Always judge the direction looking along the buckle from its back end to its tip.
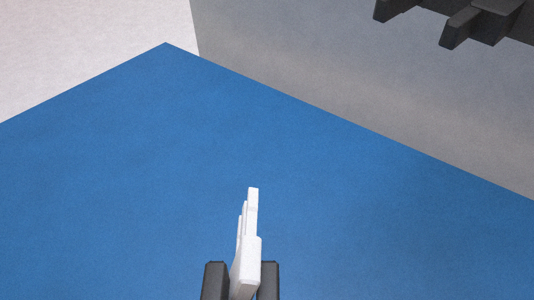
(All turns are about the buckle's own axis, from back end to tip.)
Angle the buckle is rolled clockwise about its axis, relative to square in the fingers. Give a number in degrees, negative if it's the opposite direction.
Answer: 16
